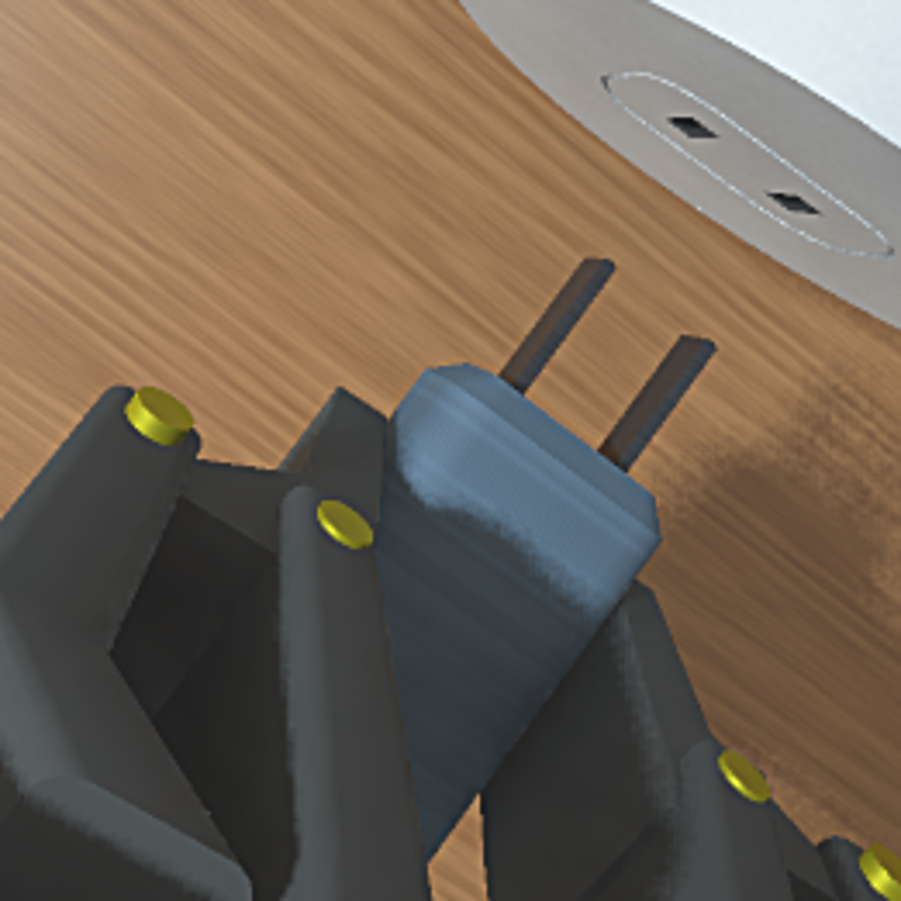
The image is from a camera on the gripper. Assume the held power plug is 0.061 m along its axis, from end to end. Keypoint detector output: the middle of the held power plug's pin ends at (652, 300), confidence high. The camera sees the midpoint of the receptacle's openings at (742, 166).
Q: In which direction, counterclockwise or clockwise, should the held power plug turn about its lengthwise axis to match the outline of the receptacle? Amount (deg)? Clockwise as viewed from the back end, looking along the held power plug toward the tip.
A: 0°

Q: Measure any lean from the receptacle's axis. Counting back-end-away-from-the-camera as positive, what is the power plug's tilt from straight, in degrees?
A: -5 degrees

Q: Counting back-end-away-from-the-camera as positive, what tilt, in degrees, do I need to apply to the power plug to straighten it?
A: 5 degrees

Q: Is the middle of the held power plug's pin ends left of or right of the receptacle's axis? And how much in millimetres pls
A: 0 mm

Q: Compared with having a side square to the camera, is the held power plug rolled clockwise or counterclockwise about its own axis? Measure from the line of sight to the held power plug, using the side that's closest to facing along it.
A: Clockwise

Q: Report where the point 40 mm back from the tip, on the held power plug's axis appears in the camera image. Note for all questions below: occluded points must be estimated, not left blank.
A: (405, 637)

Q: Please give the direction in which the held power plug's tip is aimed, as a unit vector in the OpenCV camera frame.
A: [0.59, -0.80, 0.05]

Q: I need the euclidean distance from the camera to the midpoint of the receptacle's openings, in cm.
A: 13.6 cm

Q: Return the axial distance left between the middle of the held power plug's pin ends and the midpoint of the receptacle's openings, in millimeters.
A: 16 mm

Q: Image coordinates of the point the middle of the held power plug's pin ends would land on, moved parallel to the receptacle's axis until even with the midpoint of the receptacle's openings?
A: (744, 166)

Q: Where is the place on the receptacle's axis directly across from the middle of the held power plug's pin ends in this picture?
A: (650, 299)

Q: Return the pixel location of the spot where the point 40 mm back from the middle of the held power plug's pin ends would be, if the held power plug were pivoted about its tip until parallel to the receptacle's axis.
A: (418, 638)

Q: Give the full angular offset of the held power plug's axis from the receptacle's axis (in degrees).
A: 5°

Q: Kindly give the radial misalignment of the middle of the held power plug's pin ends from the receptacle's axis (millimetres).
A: 0 mm
